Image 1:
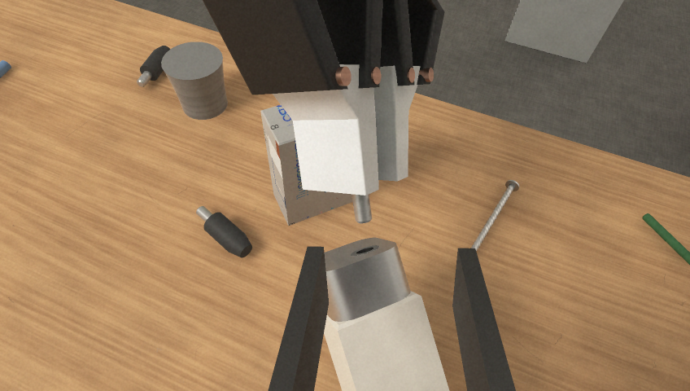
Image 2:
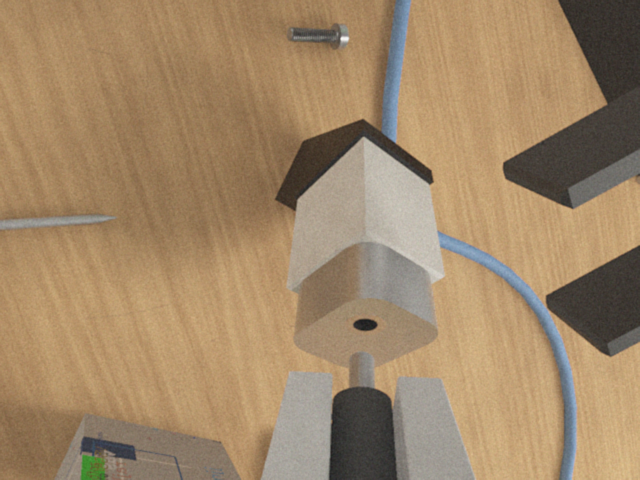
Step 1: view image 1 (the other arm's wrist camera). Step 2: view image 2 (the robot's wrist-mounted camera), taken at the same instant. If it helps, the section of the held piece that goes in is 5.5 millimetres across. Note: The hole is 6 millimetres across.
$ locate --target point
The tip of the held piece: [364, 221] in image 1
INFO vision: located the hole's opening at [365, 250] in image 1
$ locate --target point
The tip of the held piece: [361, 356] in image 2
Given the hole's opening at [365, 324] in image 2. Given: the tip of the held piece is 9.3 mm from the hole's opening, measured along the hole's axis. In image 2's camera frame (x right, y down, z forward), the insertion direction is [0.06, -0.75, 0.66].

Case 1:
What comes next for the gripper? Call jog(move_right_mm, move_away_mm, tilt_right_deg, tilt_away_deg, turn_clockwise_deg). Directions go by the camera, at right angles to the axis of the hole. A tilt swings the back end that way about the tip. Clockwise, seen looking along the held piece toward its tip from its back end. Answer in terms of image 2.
jog(0.9, 2.3, 0, 10, 0)
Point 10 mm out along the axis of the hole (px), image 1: [356, 221]
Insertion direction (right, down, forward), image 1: [0.29, 0.95, 0.07]
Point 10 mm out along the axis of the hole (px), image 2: [366, 364]
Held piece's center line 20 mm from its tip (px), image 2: [362, 448]
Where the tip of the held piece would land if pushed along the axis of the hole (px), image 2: [361, 319]
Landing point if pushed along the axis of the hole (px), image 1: [372, 248]
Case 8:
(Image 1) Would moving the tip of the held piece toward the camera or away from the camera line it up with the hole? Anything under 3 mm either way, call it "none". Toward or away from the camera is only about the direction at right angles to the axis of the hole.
none
